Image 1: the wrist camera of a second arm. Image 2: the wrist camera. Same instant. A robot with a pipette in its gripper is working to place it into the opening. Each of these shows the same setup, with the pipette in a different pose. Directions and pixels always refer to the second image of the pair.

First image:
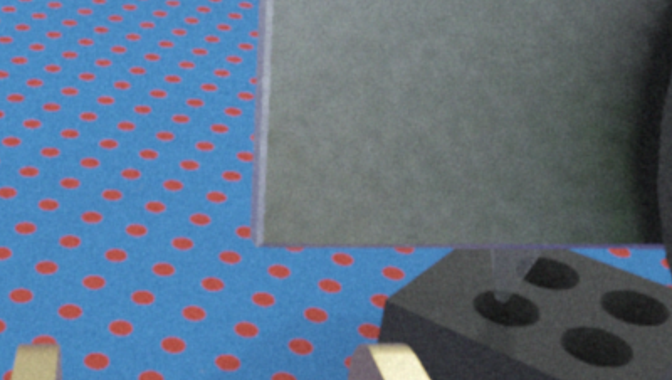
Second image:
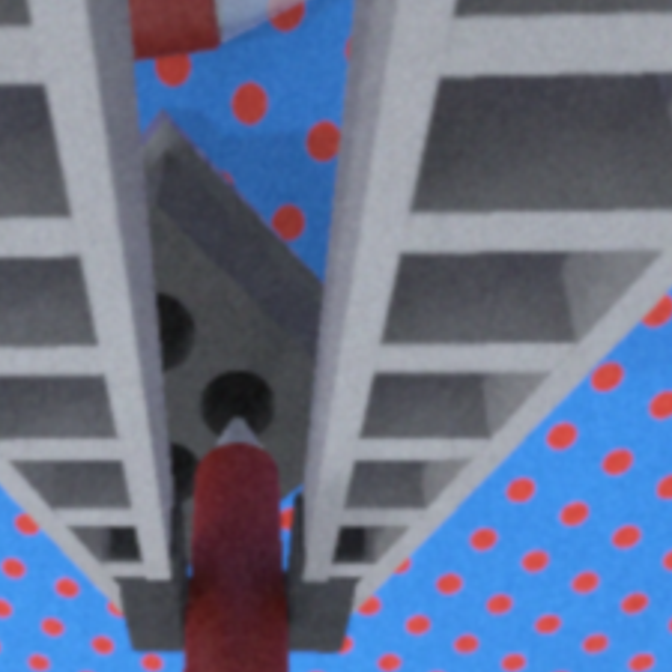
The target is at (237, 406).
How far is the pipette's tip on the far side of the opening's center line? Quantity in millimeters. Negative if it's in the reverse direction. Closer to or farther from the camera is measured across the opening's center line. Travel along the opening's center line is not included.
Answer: 3.3
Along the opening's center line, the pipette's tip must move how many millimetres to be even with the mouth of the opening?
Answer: 0.2 mm

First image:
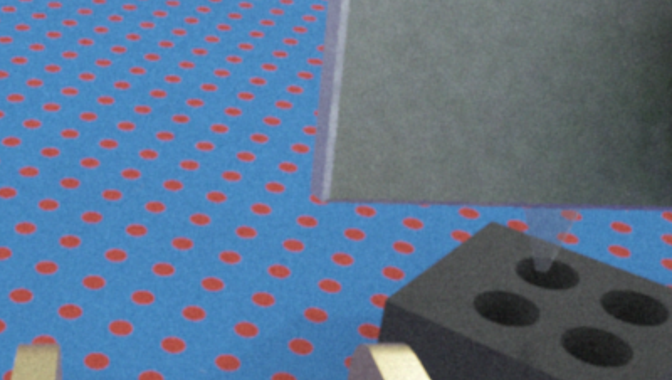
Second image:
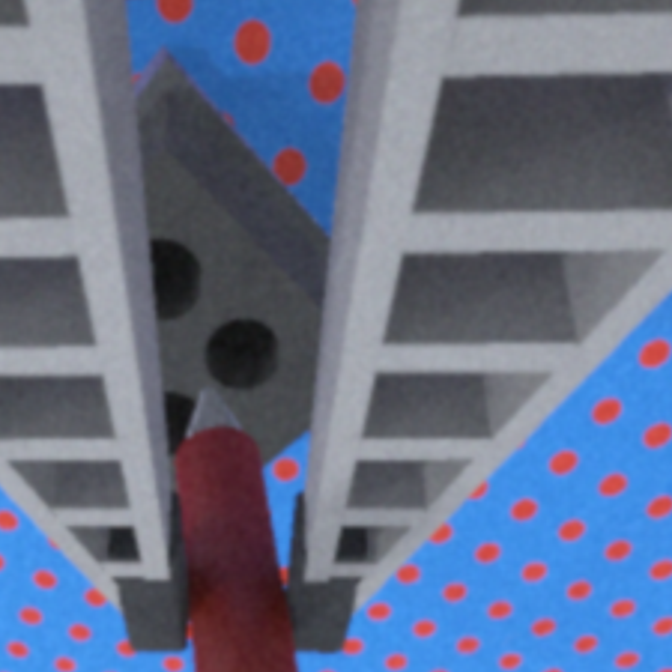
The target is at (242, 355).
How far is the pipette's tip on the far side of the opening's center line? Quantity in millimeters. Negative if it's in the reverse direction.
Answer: 1.9
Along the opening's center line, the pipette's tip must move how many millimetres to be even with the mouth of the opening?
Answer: 8.2 mm

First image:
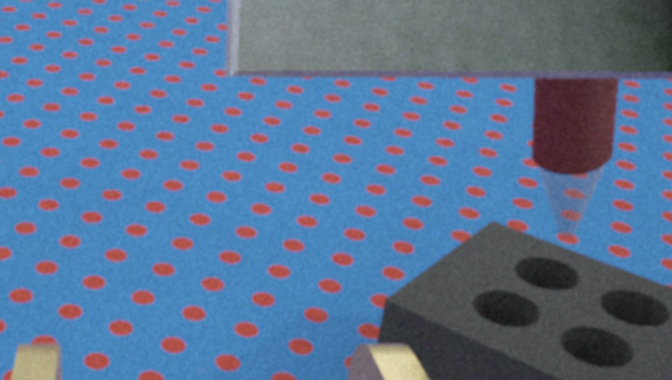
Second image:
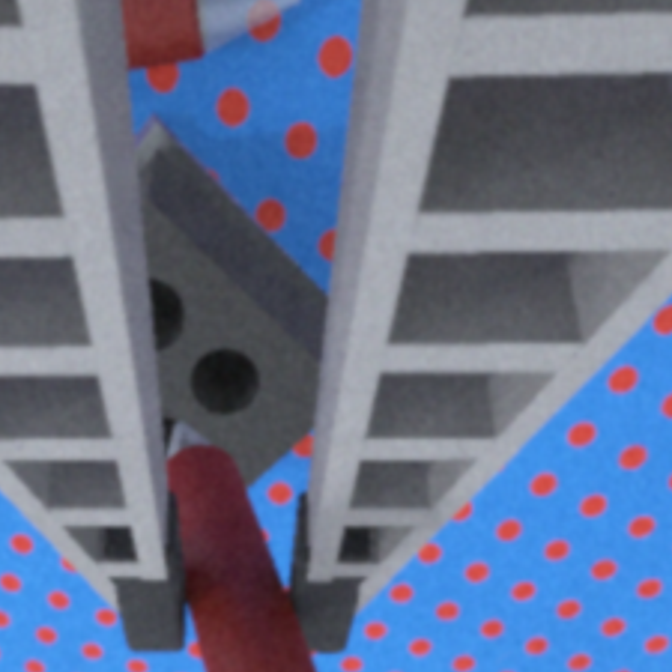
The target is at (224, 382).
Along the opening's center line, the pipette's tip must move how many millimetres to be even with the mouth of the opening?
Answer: 17.8 mm

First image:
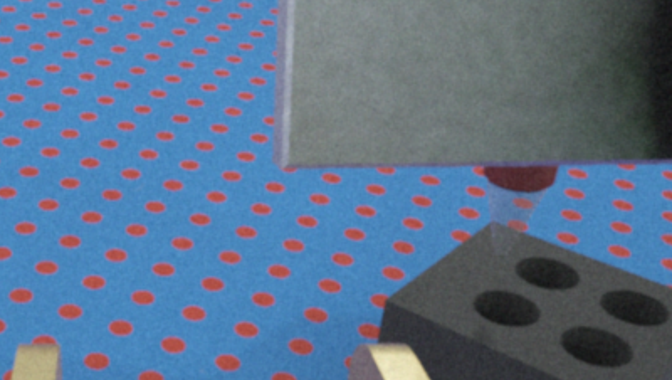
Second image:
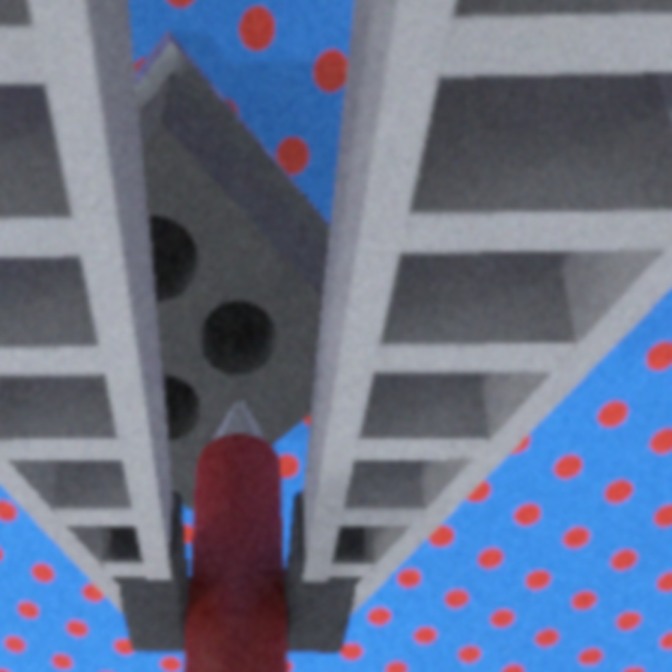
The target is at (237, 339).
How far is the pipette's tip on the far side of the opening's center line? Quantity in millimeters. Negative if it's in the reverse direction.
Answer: 8.2
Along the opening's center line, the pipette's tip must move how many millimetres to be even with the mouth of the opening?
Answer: 8.1 mm

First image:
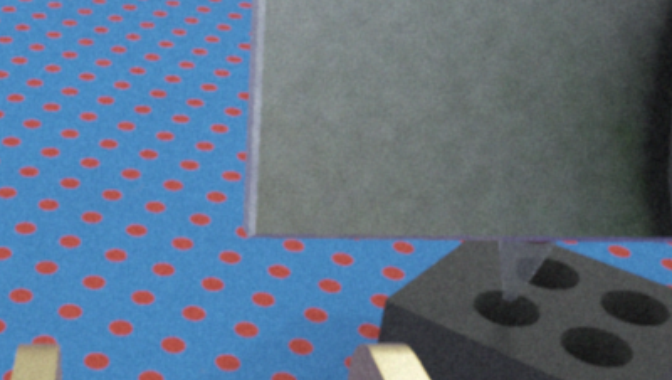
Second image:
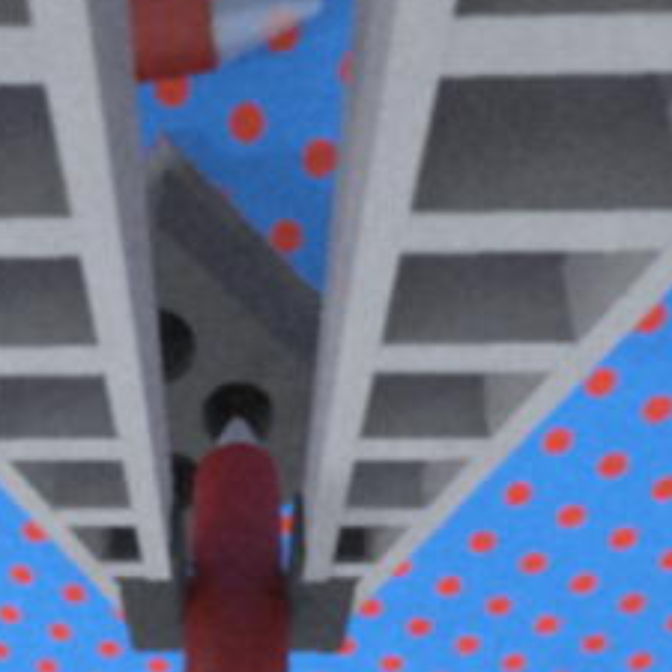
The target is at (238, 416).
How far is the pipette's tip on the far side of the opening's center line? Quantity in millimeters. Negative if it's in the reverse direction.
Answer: 0.0
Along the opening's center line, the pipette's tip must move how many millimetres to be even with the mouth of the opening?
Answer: 2.6 mm
